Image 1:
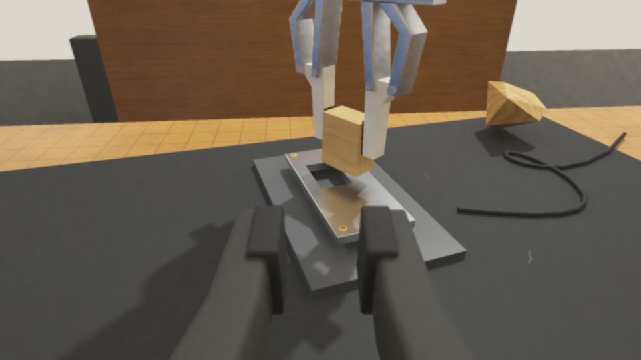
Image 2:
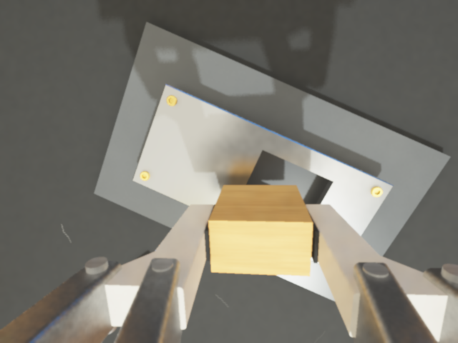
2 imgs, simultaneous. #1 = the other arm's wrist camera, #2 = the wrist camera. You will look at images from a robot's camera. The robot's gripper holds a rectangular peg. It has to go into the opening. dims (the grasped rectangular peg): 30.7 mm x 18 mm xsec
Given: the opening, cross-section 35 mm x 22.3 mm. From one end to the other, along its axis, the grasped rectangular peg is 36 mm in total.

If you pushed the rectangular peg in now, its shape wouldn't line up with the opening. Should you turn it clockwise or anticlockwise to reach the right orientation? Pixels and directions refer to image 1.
Turn it clockwise.
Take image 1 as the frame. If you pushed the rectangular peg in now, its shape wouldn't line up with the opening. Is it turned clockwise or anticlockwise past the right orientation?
It's turned anticlockwise past it.
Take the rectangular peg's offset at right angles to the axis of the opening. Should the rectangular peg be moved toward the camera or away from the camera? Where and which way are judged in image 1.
away from the camera
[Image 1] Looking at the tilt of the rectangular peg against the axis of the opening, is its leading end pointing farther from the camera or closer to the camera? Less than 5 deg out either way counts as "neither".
neither
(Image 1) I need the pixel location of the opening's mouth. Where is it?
(328, 174)
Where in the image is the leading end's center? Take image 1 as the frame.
(346, 165)
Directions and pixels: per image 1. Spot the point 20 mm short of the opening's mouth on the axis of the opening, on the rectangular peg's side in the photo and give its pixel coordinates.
(328, 148)
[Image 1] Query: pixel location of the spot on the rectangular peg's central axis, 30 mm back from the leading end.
(349, 123)
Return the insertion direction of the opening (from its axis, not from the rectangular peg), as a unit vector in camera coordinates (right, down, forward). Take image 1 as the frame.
[0.00, 0.87, 0.49]
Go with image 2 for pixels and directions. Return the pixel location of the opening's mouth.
(286, 187)
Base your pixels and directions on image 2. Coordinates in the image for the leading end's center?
(259, 204)
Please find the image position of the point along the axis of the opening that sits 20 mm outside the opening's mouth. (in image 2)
(292, 202)
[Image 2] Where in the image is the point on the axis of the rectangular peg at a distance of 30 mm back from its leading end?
(259, 238)
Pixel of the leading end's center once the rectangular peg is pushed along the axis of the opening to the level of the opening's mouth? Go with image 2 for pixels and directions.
(259, 197)
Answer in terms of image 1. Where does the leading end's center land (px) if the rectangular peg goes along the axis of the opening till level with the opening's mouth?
(346, 177)
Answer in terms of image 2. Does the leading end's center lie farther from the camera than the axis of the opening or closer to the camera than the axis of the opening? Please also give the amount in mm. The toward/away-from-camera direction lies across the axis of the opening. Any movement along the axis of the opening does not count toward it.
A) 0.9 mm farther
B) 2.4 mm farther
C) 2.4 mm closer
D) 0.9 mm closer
B
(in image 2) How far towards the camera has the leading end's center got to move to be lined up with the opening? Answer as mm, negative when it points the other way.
+2.4
